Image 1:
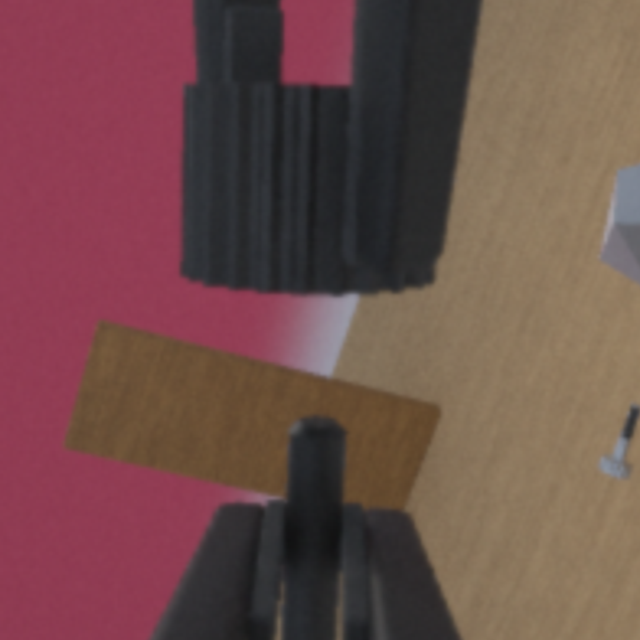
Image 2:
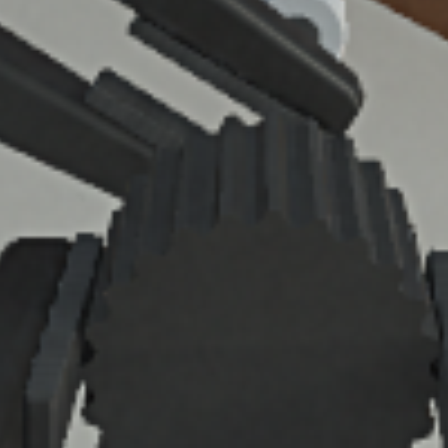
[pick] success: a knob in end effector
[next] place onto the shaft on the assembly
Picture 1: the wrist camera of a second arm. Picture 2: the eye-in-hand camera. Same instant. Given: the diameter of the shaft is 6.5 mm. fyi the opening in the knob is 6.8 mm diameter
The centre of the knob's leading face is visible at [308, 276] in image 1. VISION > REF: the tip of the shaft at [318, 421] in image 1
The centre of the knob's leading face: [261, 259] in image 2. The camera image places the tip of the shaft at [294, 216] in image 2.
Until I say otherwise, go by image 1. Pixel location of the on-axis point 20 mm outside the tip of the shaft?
[326, 243]
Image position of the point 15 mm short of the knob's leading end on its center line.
[311, 134]
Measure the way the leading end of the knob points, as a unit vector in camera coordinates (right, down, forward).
[-0.03, 1.00, 0.09]
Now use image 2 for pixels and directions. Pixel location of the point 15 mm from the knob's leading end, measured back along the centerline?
[261, 348]
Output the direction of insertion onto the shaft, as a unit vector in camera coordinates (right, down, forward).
[-0.02, -0.20, 0.98]
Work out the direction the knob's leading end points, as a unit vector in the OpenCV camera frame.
[-0.05, -0.20, 0.98]
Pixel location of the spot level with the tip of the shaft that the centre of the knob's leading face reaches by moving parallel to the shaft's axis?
[265, 179]
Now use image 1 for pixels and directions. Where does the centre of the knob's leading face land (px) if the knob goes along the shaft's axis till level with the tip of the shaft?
[301, 432]
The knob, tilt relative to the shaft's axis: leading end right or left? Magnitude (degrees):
right, 1°
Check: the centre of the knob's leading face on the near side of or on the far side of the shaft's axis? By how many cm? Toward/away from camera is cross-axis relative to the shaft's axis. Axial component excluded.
near side, 0.44 cm
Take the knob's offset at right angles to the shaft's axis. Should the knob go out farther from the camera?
Yes
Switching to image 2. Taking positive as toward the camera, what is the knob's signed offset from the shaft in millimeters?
+3.7 mm
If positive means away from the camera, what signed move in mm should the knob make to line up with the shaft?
+3.7 mm
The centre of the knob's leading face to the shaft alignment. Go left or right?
right
